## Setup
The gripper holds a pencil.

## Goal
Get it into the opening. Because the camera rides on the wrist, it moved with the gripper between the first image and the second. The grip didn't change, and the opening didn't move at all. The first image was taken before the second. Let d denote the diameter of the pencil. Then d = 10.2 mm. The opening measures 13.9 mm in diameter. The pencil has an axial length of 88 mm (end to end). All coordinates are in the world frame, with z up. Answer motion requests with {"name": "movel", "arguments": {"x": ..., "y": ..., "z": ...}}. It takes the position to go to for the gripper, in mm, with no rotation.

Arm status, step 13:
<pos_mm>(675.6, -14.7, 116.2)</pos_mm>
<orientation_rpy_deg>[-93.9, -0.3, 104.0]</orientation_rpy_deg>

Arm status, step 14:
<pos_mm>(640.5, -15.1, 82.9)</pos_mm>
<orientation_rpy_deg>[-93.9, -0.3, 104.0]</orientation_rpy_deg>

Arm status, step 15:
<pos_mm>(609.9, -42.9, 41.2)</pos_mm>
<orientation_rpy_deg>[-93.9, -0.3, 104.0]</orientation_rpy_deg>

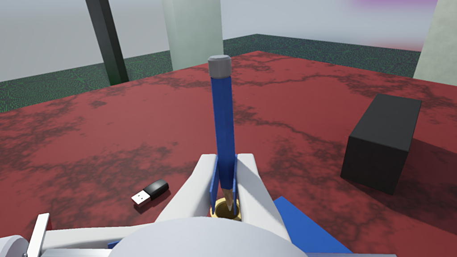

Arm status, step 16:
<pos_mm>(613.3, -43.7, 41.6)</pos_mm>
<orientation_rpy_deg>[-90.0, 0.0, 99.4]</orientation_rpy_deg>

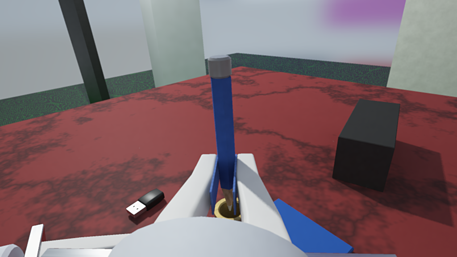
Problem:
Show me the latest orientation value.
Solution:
[-90.0, 0.0, 99.4]

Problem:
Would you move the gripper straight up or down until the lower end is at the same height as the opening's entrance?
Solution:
{"name": "movel", "arguments": {"x": 613.3, "y": -43.7, "z": 41.4}}

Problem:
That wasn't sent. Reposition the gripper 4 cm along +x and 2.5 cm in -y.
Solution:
{"name": "movel", "arguments": {"x": 653.3, "y": -68.7, "z": 41.6}}
